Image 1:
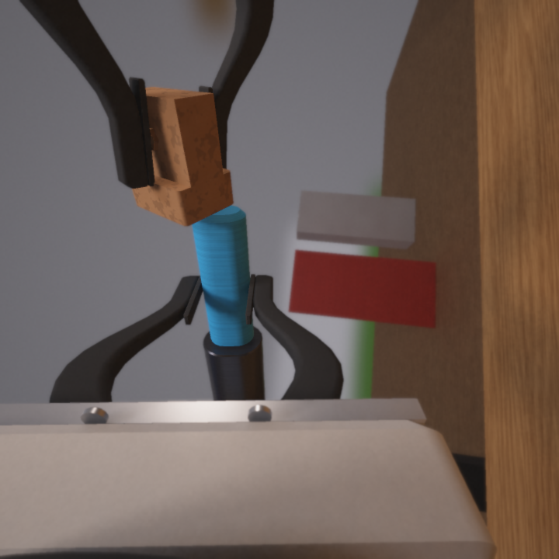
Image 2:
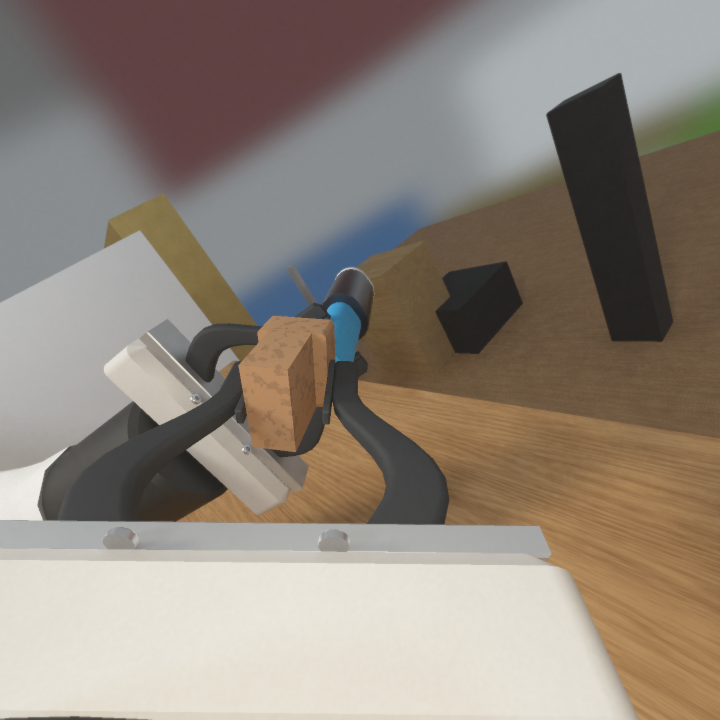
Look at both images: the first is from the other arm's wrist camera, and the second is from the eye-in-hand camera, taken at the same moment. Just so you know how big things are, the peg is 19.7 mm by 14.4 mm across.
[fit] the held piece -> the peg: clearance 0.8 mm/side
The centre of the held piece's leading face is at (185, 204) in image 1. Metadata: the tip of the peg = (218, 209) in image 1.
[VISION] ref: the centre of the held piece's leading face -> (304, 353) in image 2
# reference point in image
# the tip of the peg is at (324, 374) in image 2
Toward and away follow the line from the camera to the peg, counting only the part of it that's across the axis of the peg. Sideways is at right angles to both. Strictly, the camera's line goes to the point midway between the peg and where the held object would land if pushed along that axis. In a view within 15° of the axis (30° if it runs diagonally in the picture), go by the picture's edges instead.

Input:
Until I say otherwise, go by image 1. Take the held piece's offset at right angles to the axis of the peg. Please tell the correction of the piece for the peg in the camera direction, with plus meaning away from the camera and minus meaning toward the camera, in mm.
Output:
-3.0 mm
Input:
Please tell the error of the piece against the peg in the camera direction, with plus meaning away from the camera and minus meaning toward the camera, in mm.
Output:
+3.0 mm
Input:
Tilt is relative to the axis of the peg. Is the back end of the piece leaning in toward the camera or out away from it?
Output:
toward
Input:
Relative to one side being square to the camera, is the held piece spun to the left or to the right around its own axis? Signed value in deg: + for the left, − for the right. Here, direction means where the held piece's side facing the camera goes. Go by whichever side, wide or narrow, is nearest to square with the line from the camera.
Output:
-35
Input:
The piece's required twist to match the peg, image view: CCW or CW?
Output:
CCW
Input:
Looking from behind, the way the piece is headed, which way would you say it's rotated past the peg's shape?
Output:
Clockwise.
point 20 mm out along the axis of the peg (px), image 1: (211, 149)
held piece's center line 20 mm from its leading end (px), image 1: (173, 144)
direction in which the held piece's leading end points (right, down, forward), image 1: [0.01, 0.78, 0.62]
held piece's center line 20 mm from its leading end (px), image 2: (285, 383)
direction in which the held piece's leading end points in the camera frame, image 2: [0.17, -0.48, 0.86]
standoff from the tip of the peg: 2.0 mm
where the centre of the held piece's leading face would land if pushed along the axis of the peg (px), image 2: (305, 351)
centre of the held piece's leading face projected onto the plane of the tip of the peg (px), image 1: (186, 210)
